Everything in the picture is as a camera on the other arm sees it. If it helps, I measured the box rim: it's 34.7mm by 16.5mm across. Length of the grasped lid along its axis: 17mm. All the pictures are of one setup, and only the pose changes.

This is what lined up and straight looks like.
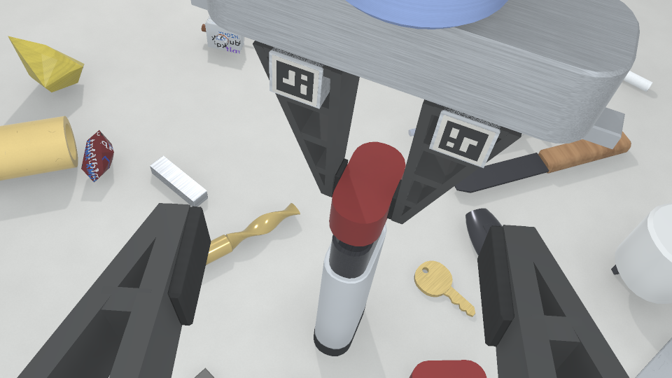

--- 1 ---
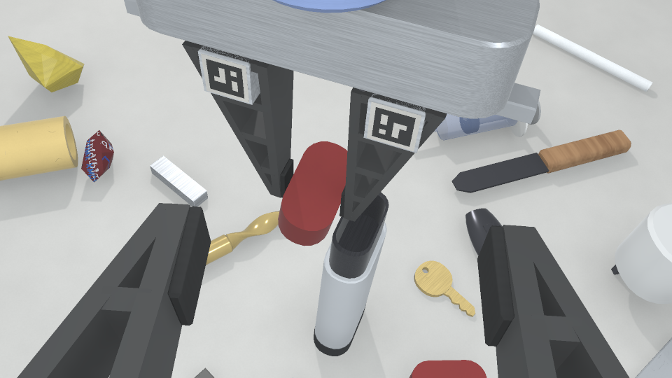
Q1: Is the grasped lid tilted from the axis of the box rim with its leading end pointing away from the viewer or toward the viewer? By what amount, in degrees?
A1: away, 9.4°

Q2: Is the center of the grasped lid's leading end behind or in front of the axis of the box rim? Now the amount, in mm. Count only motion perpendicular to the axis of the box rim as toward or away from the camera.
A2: behind, 1.4 mm

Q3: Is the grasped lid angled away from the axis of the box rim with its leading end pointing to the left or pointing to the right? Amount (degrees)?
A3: left, 6.2°
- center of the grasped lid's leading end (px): (313, 201)
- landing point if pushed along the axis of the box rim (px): (312, 210)
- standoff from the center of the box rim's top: 6.3 mm

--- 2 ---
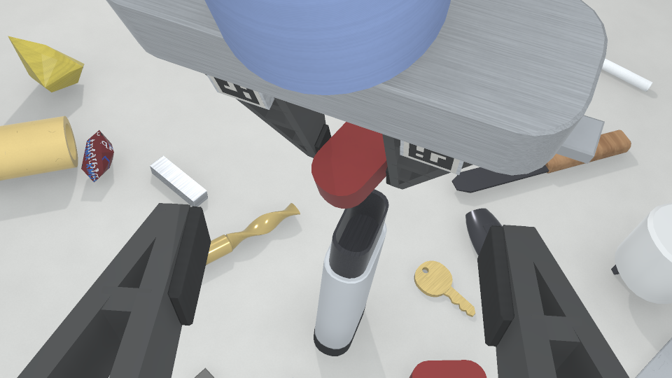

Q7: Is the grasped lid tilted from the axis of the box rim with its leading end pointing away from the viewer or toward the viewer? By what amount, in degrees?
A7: away, 19.2°

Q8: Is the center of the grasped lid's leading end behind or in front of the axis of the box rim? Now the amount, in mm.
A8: behind, 7.0 mm

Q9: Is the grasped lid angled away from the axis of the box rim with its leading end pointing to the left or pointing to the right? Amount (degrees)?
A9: right, 6.2°
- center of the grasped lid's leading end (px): (361, 164)
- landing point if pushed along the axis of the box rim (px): (353, 204)
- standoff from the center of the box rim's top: 27.8 mm

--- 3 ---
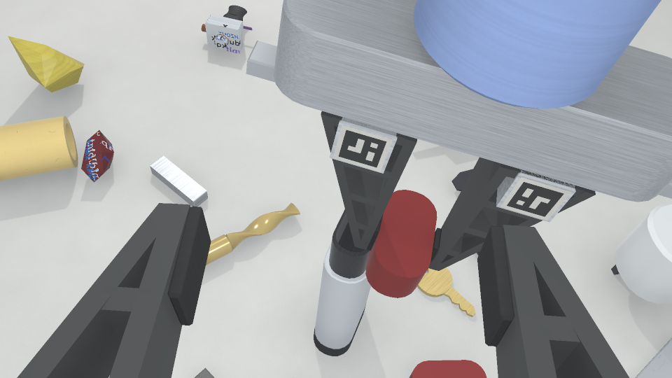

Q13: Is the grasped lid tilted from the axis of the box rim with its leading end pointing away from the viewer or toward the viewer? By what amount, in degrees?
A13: toward, 2.7°

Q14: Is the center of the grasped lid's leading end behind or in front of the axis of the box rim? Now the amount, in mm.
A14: in front, 12.3 mm

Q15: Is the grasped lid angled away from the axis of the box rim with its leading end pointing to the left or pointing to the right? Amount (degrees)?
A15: left, 5.2°
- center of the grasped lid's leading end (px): (395, 253)
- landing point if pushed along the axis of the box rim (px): (394, 256)
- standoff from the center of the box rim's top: 2.6 mm

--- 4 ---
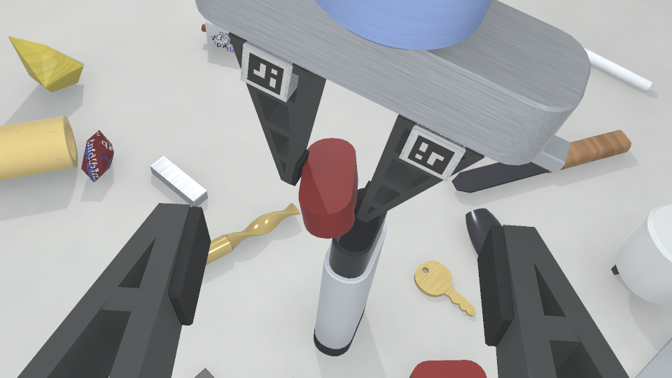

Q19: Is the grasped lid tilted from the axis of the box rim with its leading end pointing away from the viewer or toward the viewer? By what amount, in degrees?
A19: toward, 1.9°

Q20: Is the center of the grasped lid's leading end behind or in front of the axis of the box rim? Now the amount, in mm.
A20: behind, 6.2 mm

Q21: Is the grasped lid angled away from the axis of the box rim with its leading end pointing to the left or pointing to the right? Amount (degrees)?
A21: right, 9.9°
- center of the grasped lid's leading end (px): (331, 199)
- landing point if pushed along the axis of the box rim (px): (331, 202)
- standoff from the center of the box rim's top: 2.3 mm

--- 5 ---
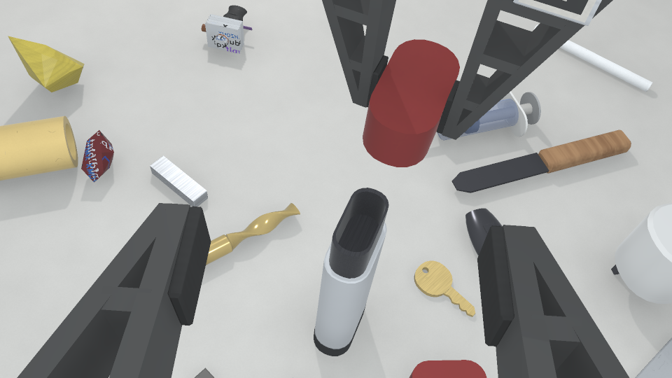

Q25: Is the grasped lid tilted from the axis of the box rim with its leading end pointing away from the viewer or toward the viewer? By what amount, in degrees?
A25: away, 2.2°

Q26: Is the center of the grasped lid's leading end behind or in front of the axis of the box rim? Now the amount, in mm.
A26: in front, 1.5 mm

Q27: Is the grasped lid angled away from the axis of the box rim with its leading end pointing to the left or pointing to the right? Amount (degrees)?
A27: left, 0.8°
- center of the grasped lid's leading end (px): (405, 119)
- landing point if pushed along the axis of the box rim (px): (377, 227)
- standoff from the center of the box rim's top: 66.4 mm
